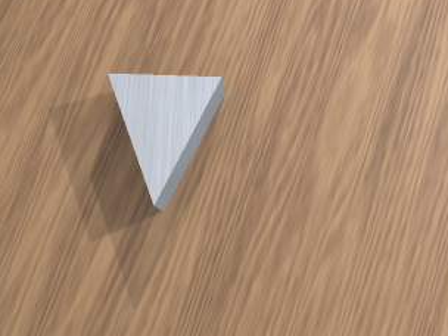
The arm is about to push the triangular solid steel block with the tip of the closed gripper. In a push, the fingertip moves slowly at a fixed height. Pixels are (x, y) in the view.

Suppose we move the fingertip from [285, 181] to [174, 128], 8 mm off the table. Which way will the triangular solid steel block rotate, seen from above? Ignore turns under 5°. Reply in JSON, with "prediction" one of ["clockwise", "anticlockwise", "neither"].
{"prediction": "neither"}
